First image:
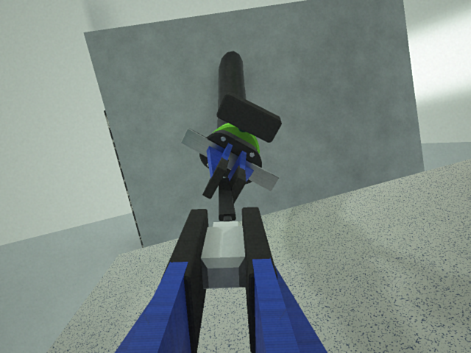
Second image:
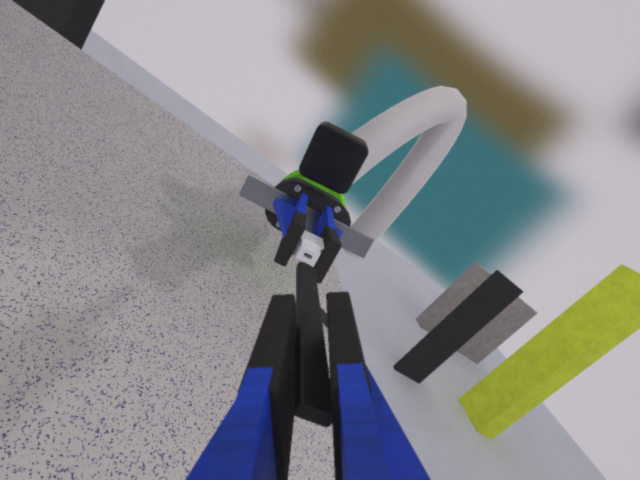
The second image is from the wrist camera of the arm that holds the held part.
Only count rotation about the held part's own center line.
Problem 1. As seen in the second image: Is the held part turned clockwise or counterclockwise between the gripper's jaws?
Clockwise
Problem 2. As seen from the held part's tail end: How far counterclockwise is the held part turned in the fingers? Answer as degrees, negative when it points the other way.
-30.7
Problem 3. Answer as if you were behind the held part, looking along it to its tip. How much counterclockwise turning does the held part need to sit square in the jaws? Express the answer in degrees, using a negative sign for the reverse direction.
30.7
